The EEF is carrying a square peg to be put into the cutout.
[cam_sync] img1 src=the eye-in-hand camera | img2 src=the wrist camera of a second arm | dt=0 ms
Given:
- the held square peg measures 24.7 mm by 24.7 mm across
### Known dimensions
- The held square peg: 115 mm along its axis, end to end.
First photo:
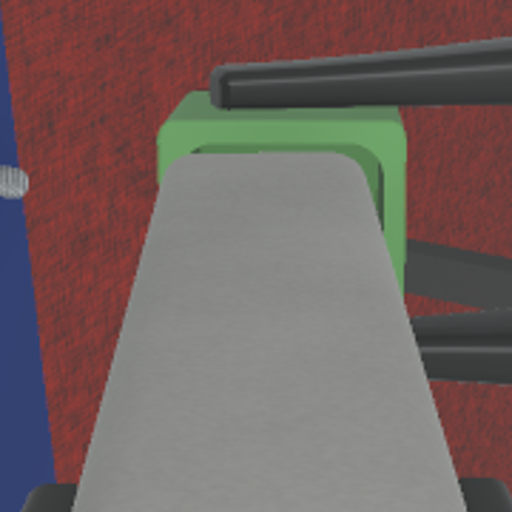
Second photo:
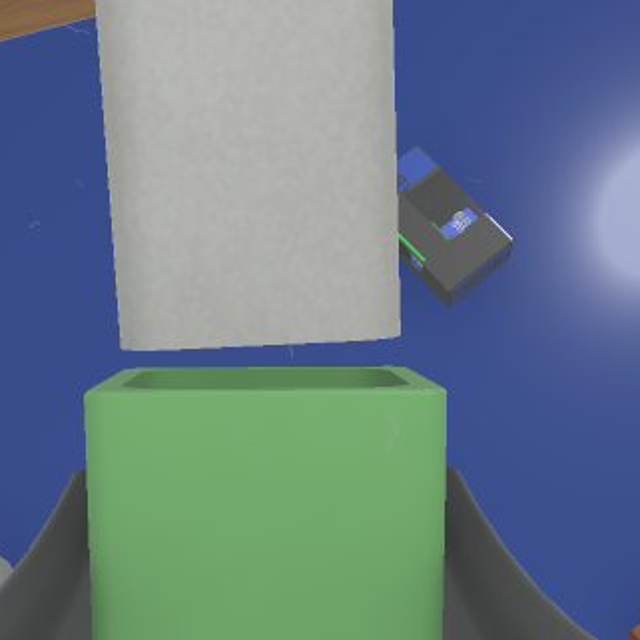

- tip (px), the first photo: [265, 255]
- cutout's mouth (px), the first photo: [282, 245]
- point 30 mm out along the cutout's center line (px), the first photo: [274, 299]
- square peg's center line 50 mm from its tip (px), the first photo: [267, 380]
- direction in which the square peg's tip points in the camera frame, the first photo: [-0.04, -0.39, 0.92]
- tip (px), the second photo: [260, 333]
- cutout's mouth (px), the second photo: [265, 377]
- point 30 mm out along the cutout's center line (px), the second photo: [262, 41]
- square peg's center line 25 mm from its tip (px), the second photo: [247, 56]
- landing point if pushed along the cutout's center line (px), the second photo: [261, 375]
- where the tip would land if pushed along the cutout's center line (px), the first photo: [266, 249]
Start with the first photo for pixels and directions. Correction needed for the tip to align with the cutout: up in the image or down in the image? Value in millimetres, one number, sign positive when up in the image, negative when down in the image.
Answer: 0.4
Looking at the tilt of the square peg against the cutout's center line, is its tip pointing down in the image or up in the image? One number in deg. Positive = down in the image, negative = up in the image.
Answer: -2.3
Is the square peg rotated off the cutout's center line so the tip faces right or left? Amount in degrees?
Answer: left, 2.4 deg
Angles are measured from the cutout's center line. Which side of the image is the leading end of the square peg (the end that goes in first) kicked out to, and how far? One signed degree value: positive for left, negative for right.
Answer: 2.4°
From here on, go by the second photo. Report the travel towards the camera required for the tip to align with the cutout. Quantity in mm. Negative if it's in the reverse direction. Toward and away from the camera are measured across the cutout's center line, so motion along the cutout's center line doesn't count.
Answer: 2.0
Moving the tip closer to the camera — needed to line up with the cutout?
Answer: yes
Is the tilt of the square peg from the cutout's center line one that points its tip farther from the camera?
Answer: yes
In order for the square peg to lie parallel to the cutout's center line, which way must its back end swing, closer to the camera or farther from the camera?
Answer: farther
